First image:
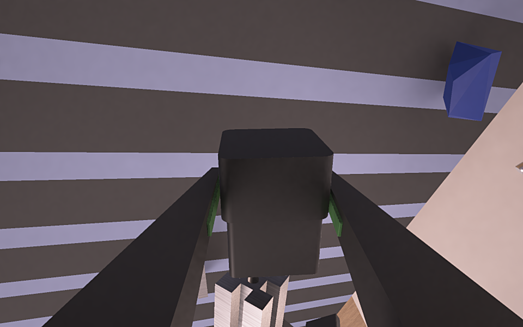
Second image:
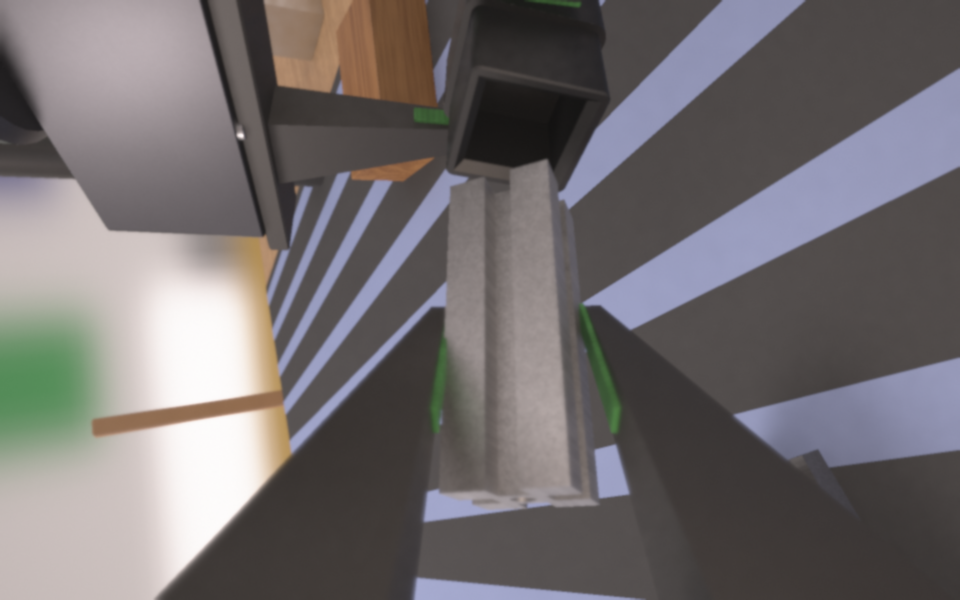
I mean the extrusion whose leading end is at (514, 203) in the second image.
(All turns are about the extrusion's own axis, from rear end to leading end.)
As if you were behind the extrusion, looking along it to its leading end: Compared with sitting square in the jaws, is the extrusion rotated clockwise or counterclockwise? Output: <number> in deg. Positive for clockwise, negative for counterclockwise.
-21

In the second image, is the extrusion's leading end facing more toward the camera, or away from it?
away
